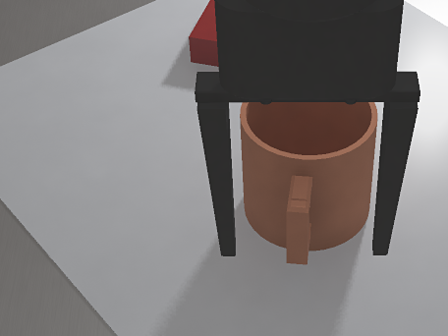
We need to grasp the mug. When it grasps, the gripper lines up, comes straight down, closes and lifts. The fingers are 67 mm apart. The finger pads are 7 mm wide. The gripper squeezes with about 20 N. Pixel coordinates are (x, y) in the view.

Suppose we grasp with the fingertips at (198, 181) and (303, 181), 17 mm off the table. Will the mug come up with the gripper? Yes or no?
Yes
